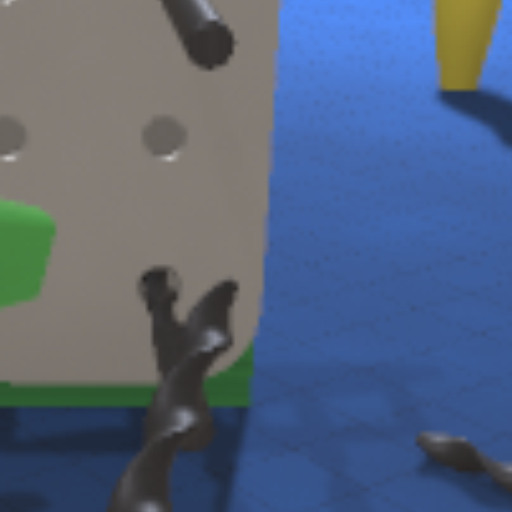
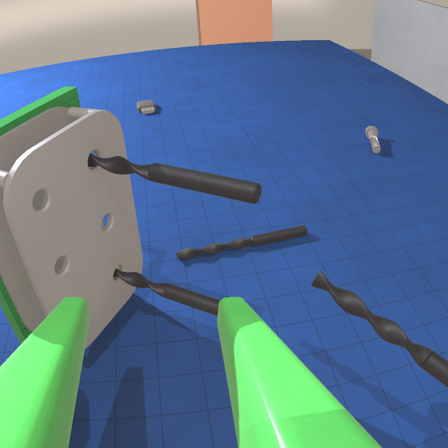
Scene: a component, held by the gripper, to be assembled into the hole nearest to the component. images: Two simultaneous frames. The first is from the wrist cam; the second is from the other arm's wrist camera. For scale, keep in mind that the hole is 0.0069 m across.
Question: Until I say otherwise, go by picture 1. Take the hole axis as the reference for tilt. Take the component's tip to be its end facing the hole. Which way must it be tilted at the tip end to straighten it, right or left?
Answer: left
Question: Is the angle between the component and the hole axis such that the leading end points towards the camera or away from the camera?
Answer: Towards
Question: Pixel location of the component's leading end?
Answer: (222, 298)
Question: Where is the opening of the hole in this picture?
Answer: (164, 138)
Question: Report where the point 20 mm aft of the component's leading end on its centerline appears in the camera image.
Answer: (187, 388)
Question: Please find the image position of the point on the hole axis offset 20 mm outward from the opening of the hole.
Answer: (174, 168)
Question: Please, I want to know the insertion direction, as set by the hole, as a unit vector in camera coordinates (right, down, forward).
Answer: [0.00, -0.37, 0.93]
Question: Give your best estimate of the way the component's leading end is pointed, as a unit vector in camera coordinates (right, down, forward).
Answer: [0.30, -0.51, 0.80]
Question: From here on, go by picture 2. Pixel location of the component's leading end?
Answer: (315, 277)
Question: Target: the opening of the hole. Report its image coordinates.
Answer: (107, 222)
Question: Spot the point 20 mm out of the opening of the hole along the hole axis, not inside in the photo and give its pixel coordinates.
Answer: (149, 235)
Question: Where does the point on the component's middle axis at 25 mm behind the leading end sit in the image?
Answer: (376, 322)
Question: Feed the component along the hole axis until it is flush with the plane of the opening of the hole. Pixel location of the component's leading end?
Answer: (107, 219)
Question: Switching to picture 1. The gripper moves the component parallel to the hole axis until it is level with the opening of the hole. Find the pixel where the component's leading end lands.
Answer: (166, 131)
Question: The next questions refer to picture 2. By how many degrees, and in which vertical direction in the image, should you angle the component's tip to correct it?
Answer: 20° down
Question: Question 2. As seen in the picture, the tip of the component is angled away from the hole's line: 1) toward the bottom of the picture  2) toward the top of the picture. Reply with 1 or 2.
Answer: 2
